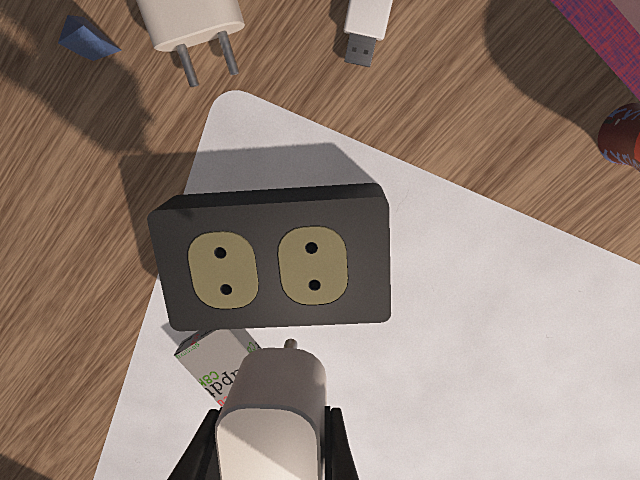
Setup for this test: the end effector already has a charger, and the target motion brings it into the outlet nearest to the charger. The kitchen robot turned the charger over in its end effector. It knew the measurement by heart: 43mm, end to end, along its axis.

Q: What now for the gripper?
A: Swing the charger's back end 2° right, pivoting on its tip. Turn it 3° counterclockwise, as seen from its back end. Shift the charger 2 mm right and 10 mm to the near side. Then guide it straight in.
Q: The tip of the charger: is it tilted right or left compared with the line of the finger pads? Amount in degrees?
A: 4° right
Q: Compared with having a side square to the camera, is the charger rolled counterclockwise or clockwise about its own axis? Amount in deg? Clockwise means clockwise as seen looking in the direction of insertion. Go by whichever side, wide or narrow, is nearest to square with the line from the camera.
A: 14° counterclockwise
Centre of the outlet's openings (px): (313, 266)
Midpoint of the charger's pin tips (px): (292, 367)
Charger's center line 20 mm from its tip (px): (283, 407)
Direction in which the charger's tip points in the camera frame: [0.08, -0.33, 0.94]
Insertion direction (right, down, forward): [0.04, -0.35, 0.94]
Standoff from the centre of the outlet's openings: 65 mm
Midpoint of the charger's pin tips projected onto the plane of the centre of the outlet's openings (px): (305, 285)
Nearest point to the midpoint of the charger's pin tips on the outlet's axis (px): (302, 343)
